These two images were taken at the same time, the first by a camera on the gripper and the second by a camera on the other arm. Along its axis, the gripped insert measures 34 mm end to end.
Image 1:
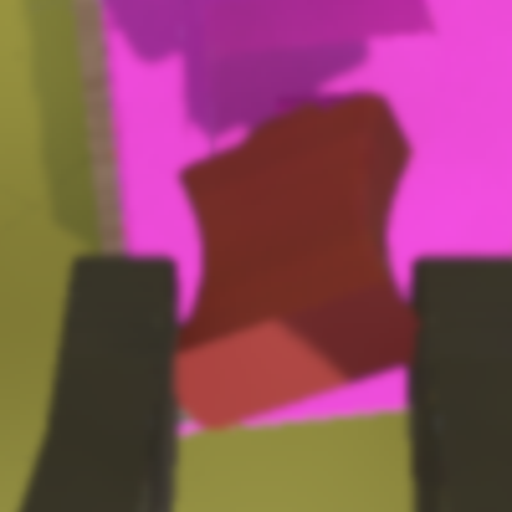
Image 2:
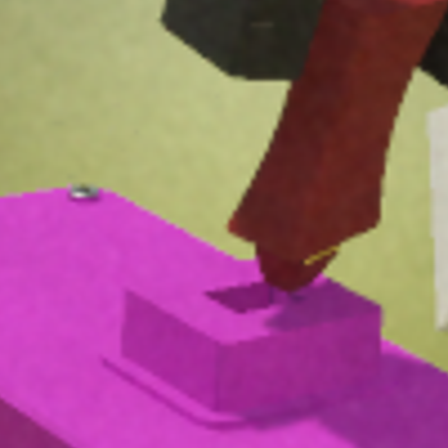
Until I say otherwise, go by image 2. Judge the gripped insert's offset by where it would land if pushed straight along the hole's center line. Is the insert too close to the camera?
No.
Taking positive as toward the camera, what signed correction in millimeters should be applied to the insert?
+0.9 mm
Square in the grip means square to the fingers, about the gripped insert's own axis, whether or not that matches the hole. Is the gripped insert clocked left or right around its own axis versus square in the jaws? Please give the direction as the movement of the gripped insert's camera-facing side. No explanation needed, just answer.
right
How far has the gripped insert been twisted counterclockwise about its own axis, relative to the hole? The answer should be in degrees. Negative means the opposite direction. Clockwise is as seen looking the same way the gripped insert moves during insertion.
25
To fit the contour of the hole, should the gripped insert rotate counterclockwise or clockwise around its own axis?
clockwise
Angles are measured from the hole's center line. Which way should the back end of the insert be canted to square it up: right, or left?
It should be canted left.
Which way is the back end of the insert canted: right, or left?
It's canted right.
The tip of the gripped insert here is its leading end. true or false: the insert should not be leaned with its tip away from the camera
true
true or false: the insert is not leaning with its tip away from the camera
false
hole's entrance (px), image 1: [324, 119]
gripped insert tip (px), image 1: [294, 123]
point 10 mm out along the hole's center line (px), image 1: [340, 193]
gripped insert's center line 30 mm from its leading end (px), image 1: [293, 329]
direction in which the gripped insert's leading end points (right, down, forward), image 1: [0.04, -0.69, 0.72]
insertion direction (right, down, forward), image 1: [-0.11, -0.79, 0.60]
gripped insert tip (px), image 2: [286, 282]
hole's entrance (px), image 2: [254, 296]
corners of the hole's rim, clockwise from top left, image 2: [200, 292], [270, 279], [308, 299], [237, 314]
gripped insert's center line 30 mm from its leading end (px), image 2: [369, 23]
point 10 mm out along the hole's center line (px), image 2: [260, 207]
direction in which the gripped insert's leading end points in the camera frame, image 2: [-0.32, 0.88, 0.36]
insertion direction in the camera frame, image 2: [-0.11, 0.93, 0.35]
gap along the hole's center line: 1.5 mm
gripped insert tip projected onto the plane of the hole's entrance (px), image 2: [285, 295]
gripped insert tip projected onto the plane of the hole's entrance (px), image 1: [292, 113]
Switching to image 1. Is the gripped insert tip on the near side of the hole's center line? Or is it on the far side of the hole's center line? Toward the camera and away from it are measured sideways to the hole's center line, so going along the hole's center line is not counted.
near side
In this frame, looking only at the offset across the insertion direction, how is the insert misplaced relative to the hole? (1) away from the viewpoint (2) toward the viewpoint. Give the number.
2
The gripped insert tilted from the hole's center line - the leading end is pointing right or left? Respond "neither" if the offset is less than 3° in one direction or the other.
right
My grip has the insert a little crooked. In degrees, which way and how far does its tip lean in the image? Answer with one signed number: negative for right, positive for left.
-7°
